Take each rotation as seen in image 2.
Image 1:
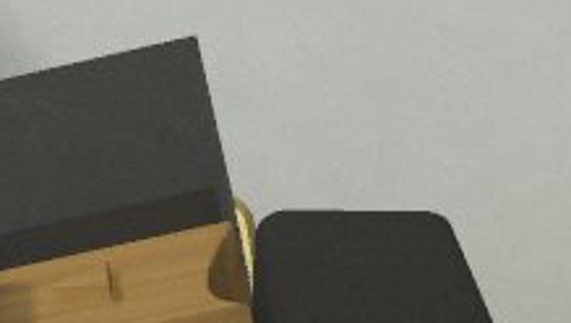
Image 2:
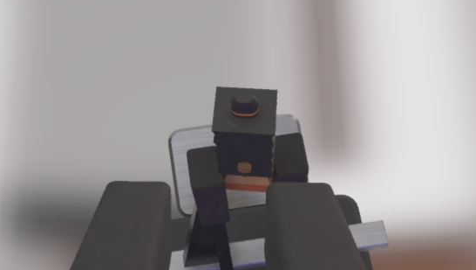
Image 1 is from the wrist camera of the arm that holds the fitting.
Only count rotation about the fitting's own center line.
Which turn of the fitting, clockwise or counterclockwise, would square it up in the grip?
Counterclockwise

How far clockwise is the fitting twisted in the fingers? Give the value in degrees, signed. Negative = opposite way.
13.5
